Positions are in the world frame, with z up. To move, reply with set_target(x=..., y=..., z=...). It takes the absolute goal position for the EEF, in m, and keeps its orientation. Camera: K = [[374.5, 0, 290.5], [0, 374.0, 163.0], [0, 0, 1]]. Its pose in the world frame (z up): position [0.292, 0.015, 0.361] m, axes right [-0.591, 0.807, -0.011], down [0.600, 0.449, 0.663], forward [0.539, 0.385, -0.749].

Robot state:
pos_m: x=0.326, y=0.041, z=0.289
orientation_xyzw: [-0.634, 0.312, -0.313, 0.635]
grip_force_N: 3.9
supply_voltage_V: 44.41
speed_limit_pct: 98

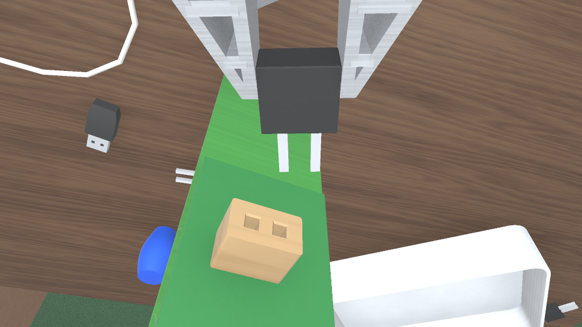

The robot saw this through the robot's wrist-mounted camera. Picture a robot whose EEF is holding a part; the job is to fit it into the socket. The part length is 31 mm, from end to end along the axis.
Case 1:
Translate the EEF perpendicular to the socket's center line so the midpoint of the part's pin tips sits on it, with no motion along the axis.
set_target(x=0.326, y=0.039, z=0.297)
